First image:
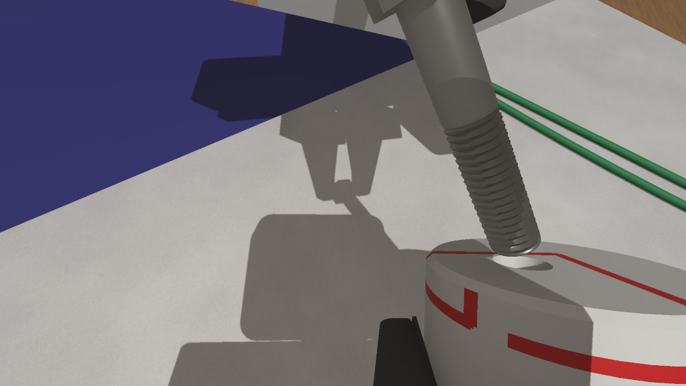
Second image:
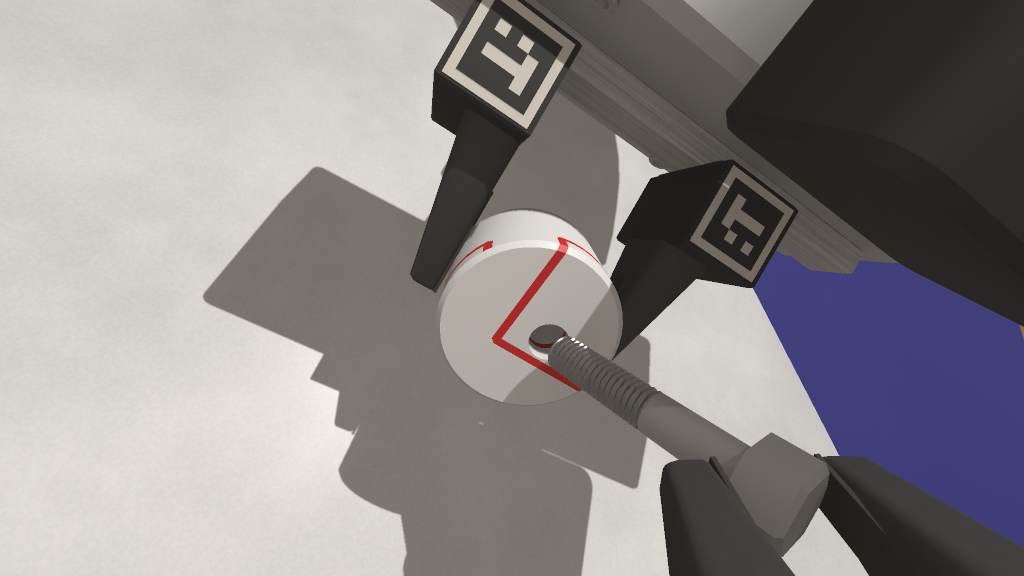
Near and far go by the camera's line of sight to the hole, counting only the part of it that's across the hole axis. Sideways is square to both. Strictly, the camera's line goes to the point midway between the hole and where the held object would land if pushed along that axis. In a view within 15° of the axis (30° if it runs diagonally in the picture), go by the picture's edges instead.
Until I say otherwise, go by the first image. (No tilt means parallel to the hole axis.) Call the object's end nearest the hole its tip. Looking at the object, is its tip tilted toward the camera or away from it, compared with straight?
away

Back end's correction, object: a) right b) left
a

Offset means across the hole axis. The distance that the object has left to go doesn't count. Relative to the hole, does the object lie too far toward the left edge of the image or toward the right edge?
It lies too far toward the left edge.

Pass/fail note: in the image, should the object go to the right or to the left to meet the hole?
To the right

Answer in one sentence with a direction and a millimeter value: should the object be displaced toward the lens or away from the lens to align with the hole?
It should be displaced 1.5 mm away from the lens.

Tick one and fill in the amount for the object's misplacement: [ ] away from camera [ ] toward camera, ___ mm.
Toward camera, 1.5 mm
